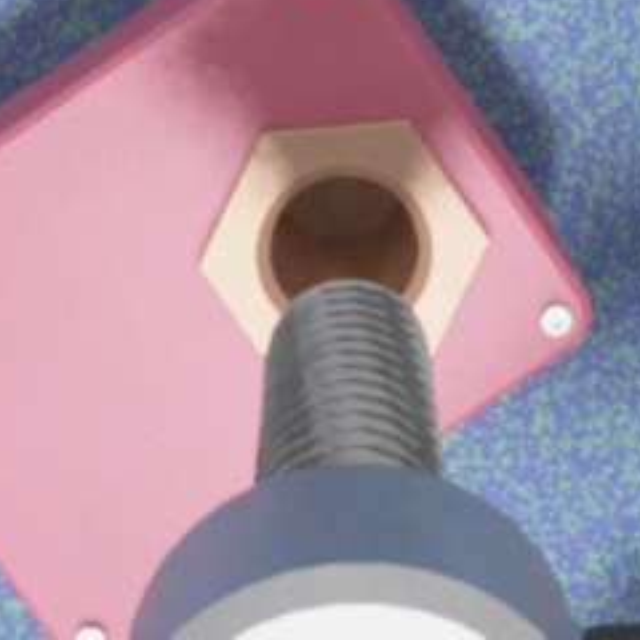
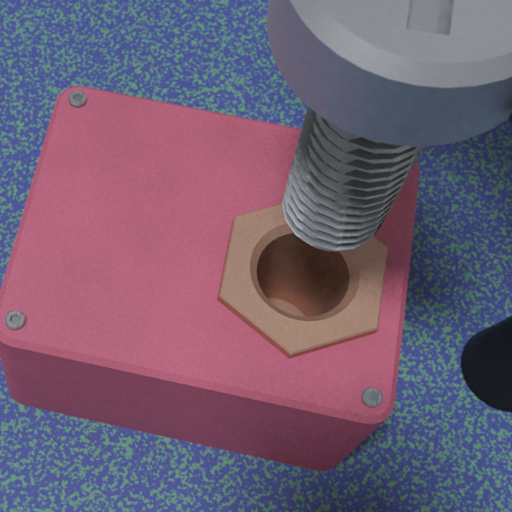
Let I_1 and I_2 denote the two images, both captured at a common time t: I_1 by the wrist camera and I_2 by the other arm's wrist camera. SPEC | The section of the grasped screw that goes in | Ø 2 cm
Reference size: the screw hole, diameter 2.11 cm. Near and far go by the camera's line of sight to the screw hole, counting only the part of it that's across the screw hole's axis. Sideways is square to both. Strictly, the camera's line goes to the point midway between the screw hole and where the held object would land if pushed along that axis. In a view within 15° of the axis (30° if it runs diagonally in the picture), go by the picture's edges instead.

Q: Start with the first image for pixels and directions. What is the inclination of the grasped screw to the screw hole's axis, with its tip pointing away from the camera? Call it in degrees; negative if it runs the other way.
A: -5.0

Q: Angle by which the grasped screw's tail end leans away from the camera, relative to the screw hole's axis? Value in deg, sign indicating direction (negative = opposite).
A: 5.0

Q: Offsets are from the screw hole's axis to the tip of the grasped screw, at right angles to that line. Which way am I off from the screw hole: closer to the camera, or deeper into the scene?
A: Deeper into the scene.

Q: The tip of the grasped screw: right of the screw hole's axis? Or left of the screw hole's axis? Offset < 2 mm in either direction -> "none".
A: none

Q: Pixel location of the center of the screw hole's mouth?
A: (344, 253)

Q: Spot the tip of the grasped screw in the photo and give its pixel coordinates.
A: (347, 353)

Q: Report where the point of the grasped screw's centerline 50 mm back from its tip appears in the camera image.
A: (352, 621)

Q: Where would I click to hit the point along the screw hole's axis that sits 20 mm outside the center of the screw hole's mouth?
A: (346, 305)

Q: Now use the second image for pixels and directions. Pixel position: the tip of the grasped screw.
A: (333, 207)

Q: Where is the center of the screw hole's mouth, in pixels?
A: (304, 270)

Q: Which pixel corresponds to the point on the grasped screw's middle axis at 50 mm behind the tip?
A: (394, 54)

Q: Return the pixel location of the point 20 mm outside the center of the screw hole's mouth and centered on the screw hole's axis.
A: (325, 229)

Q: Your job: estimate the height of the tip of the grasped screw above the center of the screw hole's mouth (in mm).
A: 31.3 mm

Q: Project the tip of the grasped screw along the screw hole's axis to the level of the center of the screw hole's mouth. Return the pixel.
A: (299, 275)

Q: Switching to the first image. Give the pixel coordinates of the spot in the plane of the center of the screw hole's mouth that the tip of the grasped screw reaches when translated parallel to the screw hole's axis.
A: (344, 266)

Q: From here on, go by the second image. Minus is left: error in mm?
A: -0.6 mm

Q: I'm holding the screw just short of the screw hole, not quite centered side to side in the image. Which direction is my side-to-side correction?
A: Rightward.
